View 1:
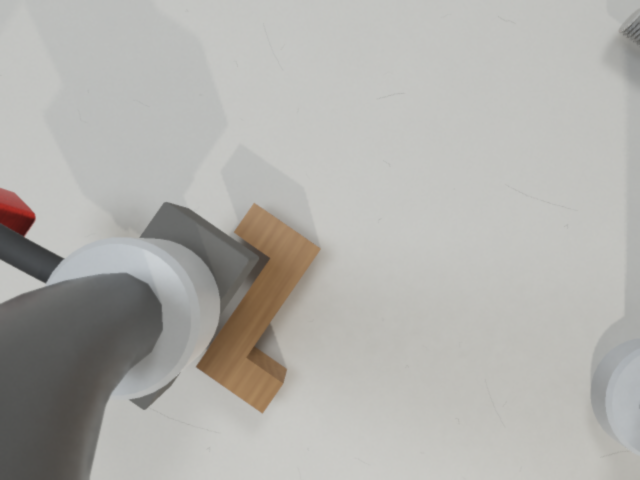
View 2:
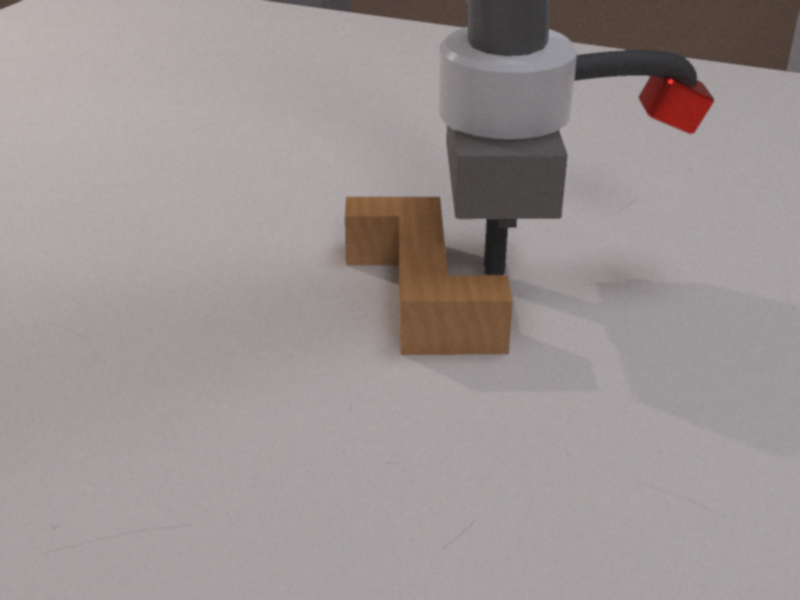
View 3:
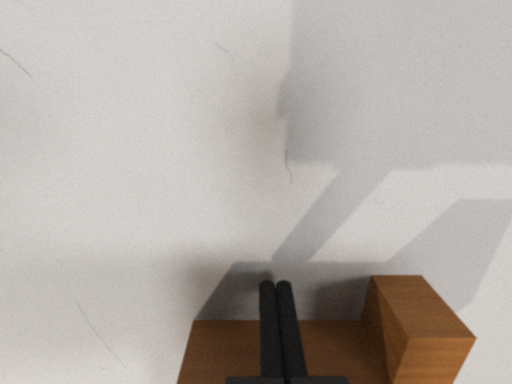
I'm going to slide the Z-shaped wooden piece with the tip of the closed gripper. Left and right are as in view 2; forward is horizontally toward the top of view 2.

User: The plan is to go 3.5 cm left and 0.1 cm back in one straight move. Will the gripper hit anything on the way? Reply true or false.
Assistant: true
